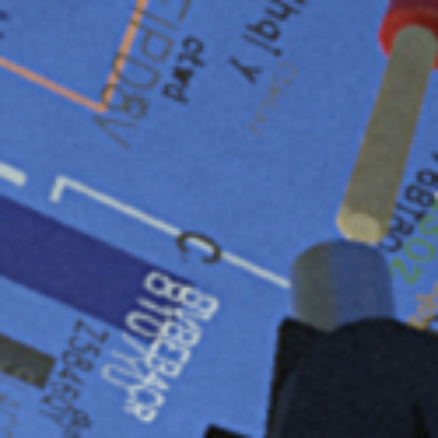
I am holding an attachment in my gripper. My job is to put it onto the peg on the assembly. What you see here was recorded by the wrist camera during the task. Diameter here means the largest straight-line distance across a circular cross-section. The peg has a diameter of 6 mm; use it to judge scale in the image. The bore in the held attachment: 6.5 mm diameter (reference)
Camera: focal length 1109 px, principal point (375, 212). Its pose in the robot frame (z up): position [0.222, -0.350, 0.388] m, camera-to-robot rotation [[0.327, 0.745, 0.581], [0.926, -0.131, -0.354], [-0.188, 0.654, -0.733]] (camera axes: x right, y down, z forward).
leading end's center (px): (339, 272)
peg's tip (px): (361, 229)
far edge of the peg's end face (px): (357, 242)
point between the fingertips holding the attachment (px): (359, 415)
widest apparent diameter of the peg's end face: 39 px
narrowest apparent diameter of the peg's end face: 28 px
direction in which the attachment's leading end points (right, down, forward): [-0.10, -0.71, 0.70]
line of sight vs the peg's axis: 44 deg
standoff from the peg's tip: 11 mm
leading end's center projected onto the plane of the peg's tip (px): (359, 204)
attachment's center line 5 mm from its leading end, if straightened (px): (328, 307)
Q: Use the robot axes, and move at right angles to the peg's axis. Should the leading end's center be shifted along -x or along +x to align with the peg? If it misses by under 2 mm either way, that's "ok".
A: +x
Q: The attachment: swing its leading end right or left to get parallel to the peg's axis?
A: right
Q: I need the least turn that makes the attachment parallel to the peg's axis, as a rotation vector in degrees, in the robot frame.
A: [14, -9, 0]
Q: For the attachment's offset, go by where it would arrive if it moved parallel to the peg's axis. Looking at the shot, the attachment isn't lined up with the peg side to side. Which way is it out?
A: Left
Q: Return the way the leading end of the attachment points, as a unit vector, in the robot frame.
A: [-0.16, -0.25, -0.96]
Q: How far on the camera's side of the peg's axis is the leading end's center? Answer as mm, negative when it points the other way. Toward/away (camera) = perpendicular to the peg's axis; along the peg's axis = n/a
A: 3
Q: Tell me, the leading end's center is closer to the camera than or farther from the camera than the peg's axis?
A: closer
